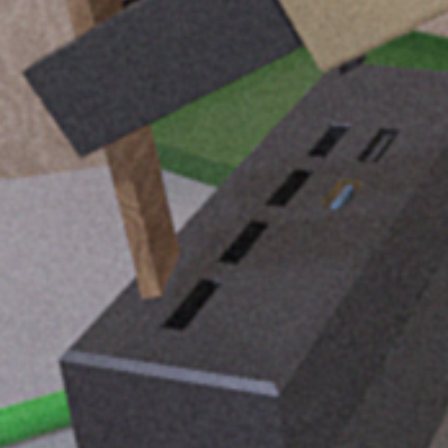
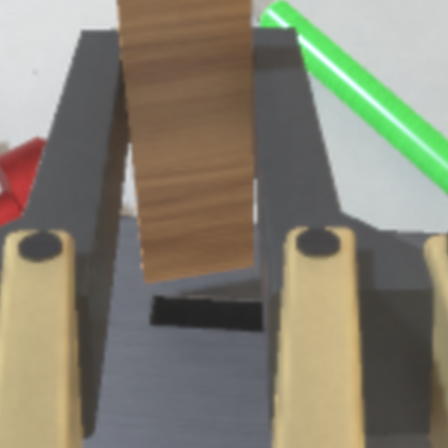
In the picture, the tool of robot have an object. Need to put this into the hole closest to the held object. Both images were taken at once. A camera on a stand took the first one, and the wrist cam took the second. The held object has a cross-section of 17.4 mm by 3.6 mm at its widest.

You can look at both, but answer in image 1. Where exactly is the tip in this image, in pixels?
x=161, y=275
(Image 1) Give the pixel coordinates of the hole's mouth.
x=191, y=303
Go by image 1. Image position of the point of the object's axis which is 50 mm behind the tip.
x=99, y=17
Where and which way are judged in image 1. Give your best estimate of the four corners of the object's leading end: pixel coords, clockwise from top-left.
x=162, y=254, x=180, y=252, x=161, y=297, x=142, y=298
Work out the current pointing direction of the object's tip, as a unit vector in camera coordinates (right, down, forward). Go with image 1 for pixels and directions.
[0.13, 0.84, 0.53]
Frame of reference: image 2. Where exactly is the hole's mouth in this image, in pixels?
x=210, y=313
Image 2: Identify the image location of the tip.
x=197, y=265
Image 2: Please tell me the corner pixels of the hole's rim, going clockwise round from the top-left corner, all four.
x=154, y=295, x=269, y=302, x=268, y=331, x=150, y=324
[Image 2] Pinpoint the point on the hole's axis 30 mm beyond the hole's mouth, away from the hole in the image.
x=203, y=218
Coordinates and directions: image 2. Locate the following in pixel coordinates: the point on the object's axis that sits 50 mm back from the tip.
x=186, y=56
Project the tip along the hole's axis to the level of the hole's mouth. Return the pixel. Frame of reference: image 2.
x=199, y=286
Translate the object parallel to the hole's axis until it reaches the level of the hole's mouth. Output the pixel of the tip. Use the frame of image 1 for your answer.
x=166, y=306
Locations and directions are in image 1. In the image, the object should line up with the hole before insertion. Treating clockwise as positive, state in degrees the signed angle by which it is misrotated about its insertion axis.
-14°
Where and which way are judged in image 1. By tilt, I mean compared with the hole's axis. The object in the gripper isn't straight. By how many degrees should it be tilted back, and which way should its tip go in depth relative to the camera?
3°, tip away from the camera
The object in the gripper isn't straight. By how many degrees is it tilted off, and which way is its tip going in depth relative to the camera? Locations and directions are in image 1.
3°, tip toward the camera
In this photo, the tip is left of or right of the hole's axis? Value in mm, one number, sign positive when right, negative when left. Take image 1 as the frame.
-4.8
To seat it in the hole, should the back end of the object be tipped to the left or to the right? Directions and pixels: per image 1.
right
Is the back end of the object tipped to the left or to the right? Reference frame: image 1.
left
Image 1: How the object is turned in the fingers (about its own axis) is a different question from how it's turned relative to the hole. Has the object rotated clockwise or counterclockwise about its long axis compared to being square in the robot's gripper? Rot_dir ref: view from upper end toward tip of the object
Counterclockwise
